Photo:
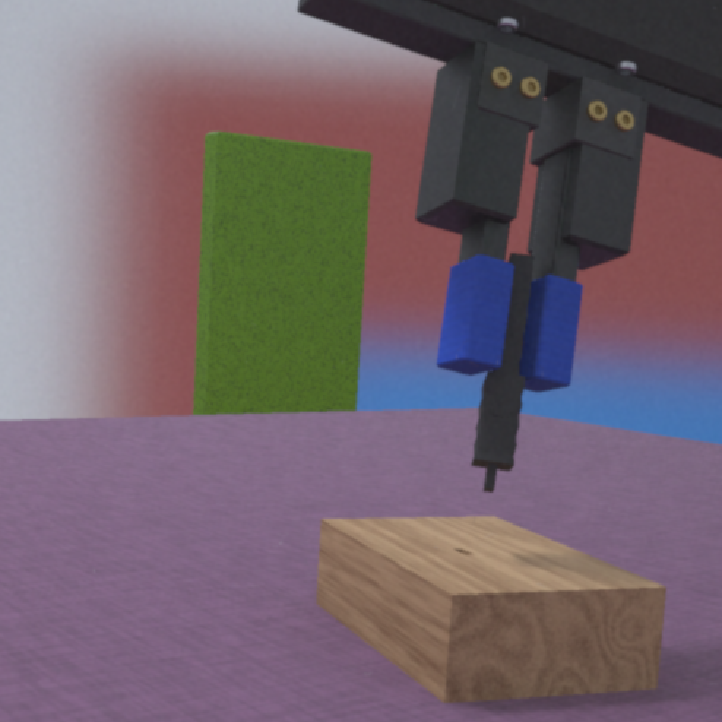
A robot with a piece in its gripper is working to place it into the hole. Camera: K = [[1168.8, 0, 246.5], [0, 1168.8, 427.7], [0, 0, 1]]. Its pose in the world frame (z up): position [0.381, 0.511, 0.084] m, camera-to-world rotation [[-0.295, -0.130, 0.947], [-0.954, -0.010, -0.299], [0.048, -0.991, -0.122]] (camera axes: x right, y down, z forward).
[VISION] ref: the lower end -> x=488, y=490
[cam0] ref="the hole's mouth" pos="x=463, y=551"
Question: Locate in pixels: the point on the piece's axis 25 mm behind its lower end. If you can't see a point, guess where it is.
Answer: x=502, y=386

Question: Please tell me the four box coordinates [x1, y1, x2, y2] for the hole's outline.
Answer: [452, 548, 475, 555]

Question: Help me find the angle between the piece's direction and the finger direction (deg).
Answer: 0.0

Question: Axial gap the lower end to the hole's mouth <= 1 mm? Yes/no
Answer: no

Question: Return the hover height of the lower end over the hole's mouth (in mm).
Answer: 15.9

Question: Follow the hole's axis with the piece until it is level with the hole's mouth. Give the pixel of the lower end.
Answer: x=483, y=557

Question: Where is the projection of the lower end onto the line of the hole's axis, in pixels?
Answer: x=468, y=486

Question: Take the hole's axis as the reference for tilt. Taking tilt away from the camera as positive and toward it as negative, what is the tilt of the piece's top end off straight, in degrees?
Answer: +16.7°

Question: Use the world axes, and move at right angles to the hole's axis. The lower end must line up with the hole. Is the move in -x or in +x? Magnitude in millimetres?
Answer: 5.8 mm +x

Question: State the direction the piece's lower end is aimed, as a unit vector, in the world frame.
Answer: [-0.22, 0.19, -0.96]

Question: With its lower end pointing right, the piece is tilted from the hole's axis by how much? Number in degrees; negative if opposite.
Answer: -3.5

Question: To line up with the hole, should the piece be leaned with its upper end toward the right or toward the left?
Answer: Its upper end should be leaned toward the left.

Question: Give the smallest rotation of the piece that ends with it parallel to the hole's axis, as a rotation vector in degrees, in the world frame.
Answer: [-11, -13, 0]

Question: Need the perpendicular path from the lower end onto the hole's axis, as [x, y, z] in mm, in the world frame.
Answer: [5.8, 2.3, 0.0]

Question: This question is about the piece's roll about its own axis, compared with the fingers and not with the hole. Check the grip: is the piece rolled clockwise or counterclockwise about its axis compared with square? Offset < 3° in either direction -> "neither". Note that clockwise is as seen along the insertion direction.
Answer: clockwise

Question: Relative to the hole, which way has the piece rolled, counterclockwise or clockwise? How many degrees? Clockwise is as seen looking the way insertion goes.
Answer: 25.5° clockwise

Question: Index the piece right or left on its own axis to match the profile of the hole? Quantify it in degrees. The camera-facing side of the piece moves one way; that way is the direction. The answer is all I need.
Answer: 25.5° right

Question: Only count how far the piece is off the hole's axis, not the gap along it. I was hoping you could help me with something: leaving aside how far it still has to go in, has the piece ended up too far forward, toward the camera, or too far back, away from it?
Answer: forward

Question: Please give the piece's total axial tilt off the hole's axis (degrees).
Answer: 17.1
